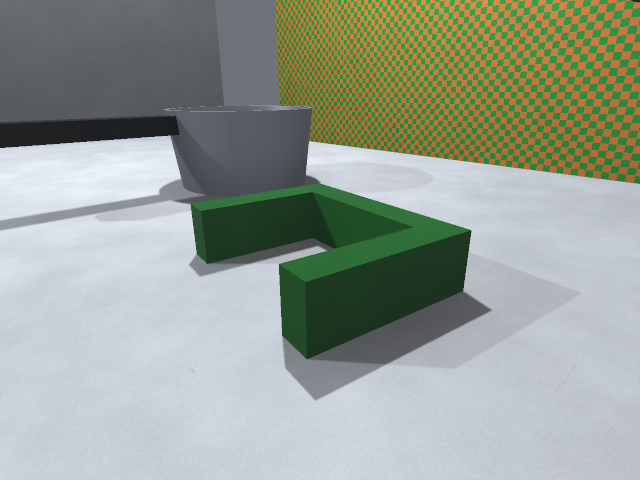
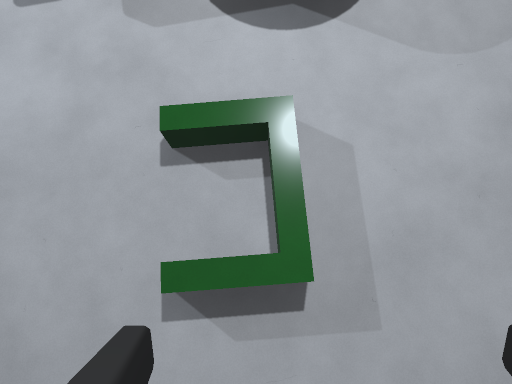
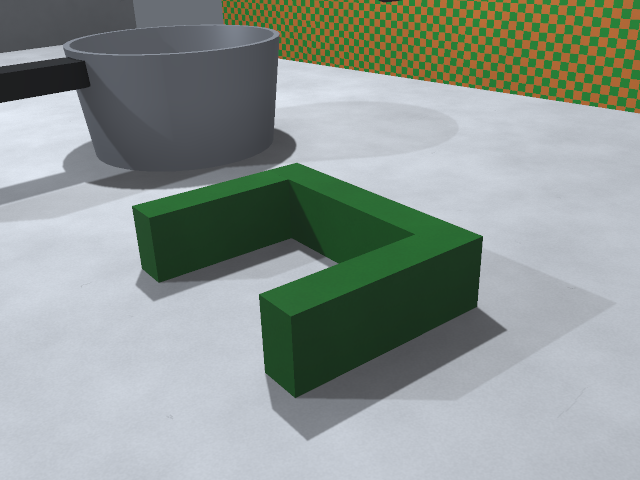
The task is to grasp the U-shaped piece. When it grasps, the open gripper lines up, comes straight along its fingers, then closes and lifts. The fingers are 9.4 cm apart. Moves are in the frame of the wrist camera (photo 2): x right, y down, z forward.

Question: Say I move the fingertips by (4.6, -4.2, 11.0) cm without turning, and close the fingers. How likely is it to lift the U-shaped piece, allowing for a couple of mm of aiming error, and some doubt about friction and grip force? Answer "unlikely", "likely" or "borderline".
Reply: unlikely

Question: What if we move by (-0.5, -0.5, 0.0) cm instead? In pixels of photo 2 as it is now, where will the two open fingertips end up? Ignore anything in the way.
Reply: (133, 325) and (486, 322)

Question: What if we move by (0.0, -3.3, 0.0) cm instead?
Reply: (152, 224) and (505, 219)

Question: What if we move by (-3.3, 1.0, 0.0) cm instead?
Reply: (29, 381) and (379, 379)
